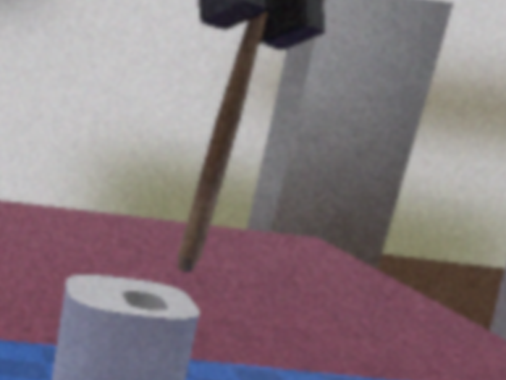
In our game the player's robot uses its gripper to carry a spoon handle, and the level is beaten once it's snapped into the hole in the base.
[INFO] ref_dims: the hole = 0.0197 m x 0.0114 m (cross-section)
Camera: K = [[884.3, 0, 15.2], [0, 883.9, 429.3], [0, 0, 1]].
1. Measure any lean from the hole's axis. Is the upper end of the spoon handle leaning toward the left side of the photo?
No
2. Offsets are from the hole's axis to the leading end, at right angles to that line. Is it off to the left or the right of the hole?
right
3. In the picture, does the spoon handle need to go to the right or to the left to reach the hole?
It needs to go to the left.
